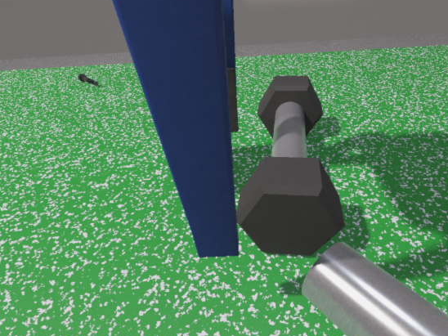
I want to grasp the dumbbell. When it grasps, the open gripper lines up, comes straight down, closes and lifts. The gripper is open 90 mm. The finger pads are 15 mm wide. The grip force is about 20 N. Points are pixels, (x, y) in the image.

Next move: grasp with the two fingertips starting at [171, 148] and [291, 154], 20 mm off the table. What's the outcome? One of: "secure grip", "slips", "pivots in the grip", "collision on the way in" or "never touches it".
collision on the way in
